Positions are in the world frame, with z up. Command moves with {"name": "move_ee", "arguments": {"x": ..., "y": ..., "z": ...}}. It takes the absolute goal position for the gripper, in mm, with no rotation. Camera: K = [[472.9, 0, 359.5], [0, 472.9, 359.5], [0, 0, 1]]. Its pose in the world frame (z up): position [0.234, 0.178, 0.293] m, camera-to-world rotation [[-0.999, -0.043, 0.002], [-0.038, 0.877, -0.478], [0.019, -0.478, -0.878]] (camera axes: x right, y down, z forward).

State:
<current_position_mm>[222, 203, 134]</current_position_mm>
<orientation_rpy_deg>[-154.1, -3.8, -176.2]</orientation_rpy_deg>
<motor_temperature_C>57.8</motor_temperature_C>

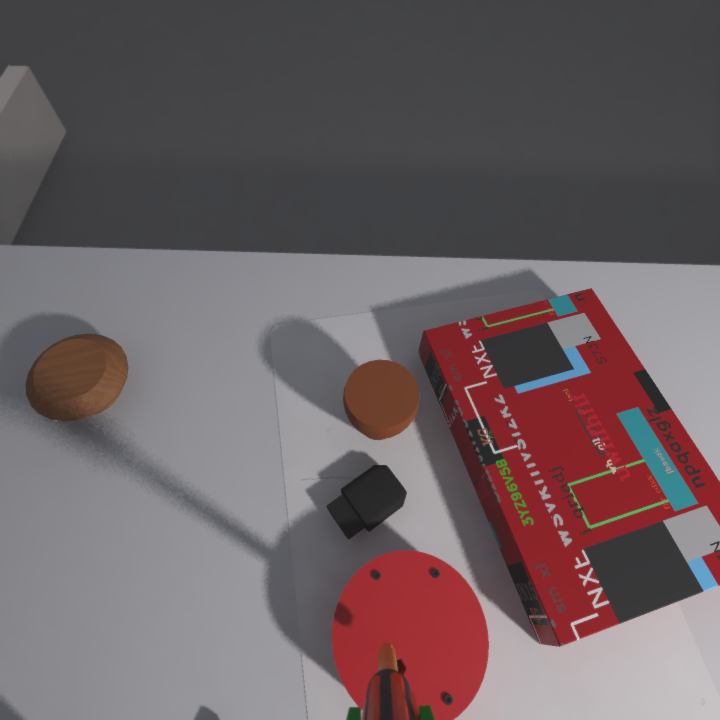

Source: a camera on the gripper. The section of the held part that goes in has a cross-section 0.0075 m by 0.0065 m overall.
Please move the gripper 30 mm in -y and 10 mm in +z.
{"name": "move_ee", "arguments": {"x": 222, "y": 173, "z": 144}}
